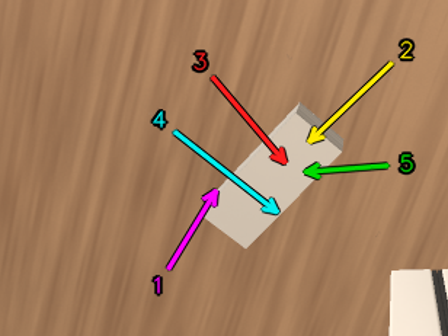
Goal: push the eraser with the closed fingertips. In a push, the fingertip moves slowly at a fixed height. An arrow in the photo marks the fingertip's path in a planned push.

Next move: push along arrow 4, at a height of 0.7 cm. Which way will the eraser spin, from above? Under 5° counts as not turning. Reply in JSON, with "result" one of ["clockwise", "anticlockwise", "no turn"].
{"result": "anticlockwise"}
